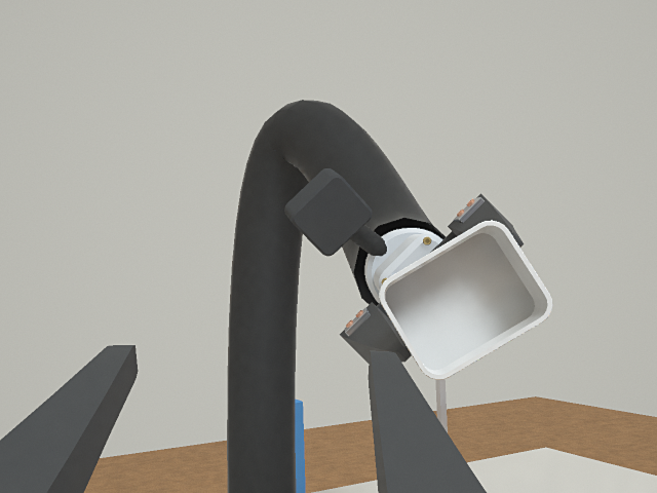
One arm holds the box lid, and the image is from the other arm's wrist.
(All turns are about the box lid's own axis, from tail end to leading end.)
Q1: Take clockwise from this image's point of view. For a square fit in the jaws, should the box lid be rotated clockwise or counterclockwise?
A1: counterclockwise
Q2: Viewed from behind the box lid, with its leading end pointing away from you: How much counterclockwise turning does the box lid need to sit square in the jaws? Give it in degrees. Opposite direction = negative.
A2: -14
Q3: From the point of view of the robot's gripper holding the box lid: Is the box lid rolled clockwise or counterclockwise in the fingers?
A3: counterclockwise
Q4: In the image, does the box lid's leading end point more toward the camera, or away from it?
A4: toward
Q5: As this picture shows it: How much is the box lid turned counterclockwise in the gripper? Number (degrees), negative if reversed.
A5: -14
